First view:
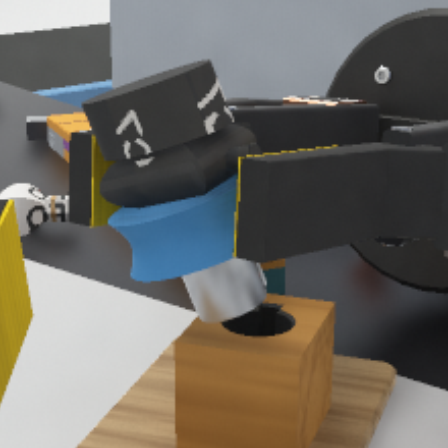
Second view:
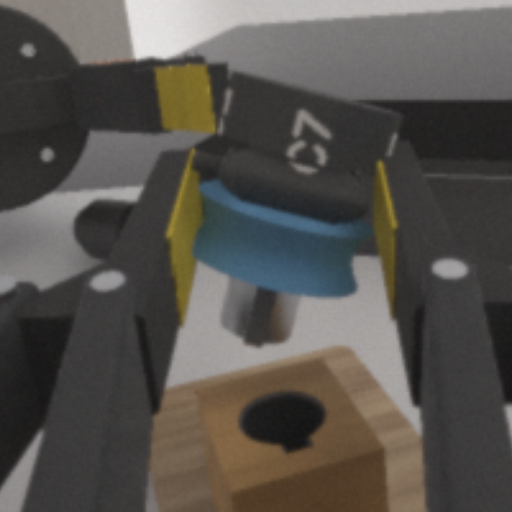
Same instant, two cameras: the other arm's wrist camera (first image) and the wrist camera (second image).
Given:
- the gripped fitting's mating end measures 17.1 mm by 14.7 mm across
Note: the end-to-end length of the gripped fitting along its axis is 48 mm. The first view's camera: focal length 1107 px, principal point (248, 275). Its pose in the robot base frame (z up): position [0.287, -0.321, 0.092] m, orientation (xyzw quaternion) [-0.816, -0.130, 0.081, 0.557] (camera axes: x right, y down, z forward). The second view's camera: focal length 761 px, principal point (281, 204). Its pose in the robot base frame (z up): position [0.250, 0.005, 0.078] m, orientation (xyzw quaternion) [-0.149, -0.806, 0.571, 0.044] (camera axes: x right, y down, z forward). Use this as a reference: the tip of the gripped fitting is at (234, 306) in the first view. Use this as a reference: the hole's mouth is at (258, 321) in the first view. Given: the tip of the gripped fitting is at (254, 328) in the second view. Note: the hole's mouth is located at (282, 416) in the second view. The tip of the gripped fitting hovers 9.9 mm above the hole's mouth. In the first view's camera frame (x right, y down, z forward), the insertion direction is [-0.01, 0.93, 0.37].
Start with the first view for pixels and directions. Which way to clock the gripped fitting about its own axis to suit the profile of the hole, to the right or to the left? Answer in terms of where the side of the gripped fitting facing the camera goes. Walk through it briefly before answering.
Across its lower end, its midline runs from (209, 309) to (259, 304)
Matched to the hole, that would run from (204, 314) to (264, 299)
So it's rolled about 19° to the left
So: right
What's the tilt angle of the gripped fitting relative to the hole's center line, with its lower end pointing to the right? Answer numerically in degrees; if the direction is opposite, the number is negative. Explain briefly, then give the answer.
Lower end at (234, 306)
30 mm back along its center line: (178, 169)
If it were straight, that would be at (235, 162)
The difference has a component of 57.1 px to the left
At about 5.19 px/mm, that's 57.1 / 5.19 = 11.0 mm
Its top leans asin(11.0 / 30) = 22° that way, so its lower end points to the right
So: +22
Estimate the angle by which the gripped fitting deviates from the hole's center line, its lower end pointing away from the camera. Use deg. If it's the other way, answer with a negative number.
-5
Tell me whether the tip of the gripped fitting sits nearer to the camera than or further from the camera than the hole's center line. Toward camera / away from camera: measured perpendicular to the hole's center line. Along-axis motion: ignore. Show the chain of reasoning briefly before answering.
The first view: lower end at (234, 306), hole at (258, 321)
The second view: lower end at (254, 328), hole at (282, 416)
Let g be the gap along the axis, d the offset away from the first view's camera, and s the offset to the right in the first view
s ≈ -5.1 mm
In the first view it looks 2.8 mm out along the axis: 0.91 g + 0.41 d = 2.8
In the second view it looks 17.3 mm out along the axis: 0.81 g - 0.5 d - 0.29 s = 17.3
Solving: g = 10.0 mm, d = -15.4 mm
So: nearer
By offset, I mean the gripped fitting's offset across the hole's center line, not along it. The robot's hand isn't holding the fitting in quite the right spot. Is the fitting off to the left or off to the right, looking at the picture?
It's off to the left.
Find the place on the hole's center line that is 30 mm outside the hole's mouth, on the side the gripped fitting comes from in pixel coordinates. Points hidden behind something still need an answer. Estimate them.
(260, 188)
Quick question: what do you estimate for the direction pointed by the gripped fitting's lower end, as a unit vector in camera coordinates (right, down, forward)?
[0.36, 0.89, 0.27]
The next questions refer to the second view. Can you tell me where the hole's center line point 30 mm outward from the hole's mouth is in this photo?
(264, 268)
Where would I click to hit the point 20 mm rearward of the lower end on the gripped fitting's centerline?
(279, 233)
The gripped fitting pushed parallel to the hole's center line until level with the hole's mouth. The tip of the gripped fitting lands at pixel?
(259, 371)
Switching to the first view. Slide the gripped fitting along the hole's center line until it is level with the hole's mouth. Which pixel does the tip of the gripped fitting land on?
(233, 351)
